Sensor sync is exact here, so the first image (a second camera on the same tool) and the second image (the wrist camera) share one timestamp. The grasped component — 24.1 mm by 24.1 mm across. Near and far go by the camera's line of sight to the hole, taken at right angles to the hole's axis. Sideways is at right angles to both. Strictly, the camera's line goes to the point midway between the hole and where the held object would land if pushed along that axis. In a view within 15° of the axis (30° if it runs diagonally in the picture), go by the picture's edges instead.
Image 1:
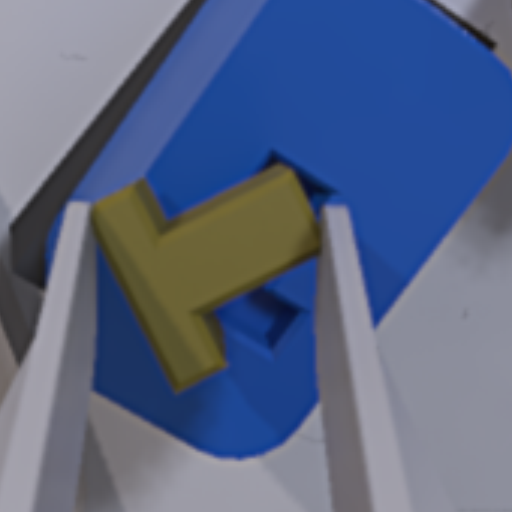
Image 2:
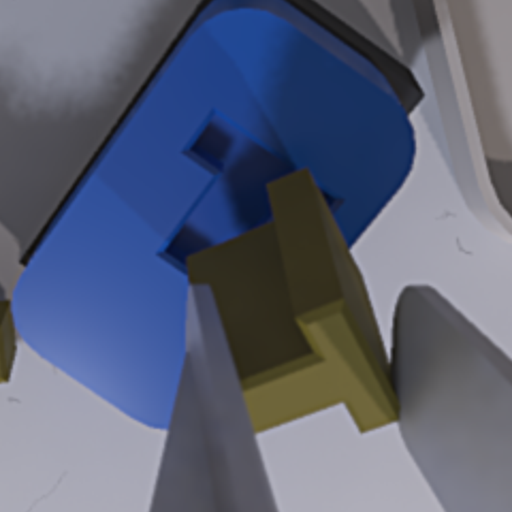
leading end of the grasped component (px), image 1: (218,236)
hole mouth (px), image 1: (253,246)
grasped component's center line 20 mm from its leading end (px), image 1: (219,247)
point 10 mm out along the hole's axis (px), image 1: (264,272)
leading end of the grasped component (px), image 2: (266,248)
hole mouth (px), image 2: (231,215)
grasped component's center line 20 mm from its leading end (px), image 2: (281,328)
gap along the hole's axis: 5.2 mm
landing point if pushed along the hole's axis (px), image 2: (265,237)
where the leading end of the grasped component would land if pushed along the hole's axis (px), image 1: (213,223)

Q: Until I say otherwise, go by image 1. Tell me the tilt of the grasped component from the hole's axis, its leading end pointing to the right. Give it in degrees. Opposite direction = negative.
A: 1

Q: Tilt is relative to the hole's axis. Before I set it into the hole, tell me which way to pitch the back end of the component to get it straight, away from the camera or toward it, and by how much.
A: Away from the camera by 18°

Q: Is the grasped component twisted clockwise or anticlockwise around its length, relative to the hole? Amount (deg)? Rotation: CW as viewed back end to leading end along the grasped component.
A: 29° clockwise

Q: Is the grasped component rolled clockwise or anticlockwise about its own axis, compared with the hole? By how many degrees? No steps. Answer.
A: 29° clockwise

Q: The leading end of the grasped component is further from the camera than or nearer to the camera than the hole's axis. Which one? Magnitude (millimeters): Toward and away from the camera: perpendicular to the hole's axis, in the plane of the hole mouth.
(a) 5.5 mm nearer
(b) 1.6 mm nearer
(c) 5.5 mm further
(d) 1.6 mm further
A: a
